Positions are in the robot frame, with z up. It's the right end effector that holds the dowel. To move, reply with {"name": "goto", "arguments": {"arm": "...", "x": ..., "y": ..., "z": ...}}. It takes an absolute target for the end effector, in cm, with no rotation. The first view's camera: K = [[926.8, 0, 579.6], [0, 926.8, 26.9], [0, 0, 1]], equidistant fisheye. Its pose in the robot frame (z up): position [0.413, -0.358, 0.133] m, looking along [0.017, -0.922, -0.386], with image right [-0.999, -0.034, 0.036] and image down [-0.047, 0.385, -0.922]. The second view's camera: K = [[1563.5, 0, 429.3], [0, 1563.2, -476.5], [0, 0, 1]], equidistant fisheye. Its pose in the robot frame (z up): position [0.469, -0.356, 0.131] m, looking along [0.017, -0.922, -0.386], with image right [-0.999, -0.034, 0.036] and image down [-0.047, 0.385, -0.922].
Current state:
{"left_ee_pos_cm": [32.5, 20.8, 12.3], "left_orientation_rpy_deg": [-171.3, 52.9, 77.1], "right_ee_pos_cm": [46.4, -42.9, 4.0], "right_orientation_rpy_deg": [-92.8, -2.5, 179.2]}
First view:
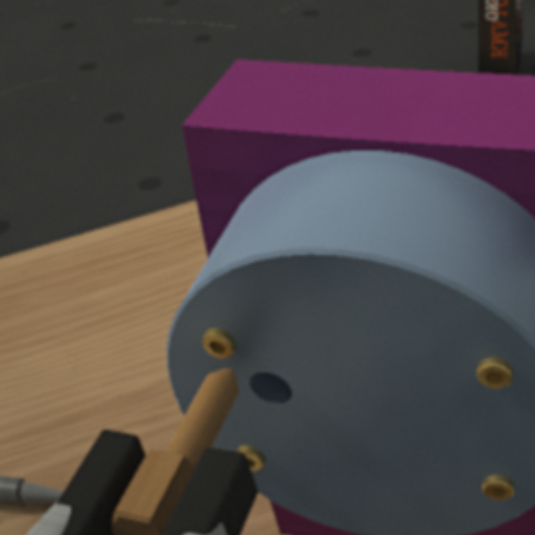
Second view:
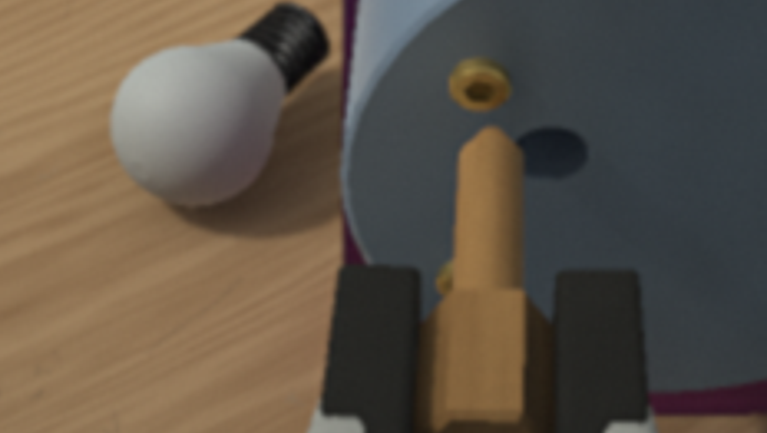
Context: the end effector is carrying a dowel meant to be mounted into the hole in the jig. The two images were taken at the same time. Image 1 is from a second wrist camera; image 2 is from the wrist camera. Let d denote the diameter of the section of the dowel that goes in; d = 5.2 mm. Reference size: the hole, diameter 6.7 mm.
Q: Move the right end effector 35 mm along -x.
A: {"name": "goto", "arguments": {"arm": "right", "x": 42.9, "y": -42.9, "z": 4.0}}

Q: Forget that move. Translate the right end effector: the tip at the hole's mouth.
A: {"name": "goto", "arguments": {"arm": "right", "x": 45.9, "y": -43.1, "z": 3.6}}
